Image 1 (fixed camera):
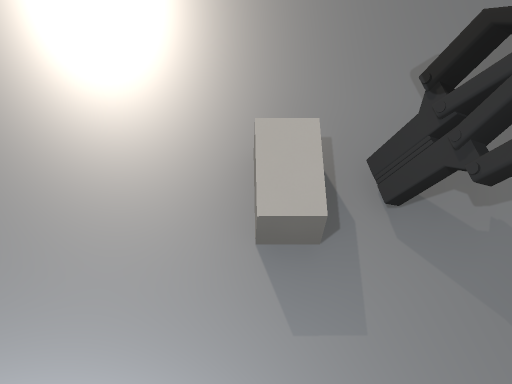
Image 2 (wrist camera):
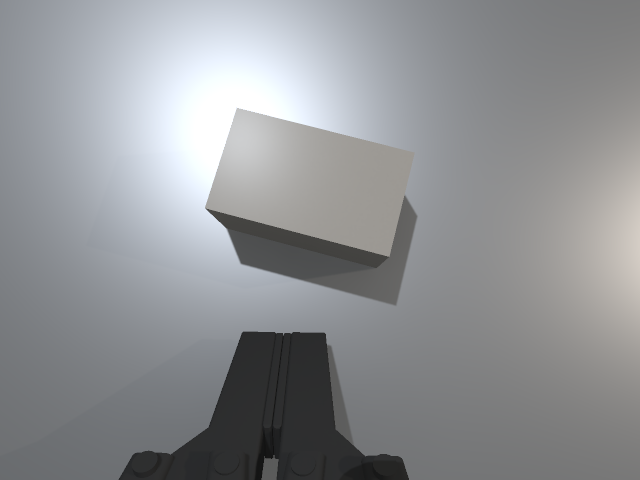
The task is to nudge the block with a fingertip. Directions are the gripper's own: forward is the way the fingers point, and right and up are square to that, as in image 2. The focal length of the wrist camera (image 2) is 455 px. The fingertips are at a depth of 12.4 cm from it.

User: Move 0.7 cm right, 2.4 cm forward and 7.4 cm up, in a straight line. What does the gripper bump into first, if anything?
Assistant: The block

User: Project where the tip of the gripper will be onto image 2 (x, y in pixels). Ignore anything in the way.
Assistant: (311, 46)

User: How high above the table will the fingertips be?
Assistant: 3.1 cm

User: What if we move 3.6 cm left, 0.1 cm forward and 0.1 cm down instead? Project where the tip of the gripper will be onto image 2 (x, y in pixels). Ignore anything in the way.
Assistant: (154, 346)

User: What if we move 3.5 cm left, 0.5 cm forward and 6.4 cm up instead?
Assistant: (119, 99)

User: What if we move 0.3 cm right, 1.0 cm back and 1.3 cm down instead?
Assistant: (294, 409)
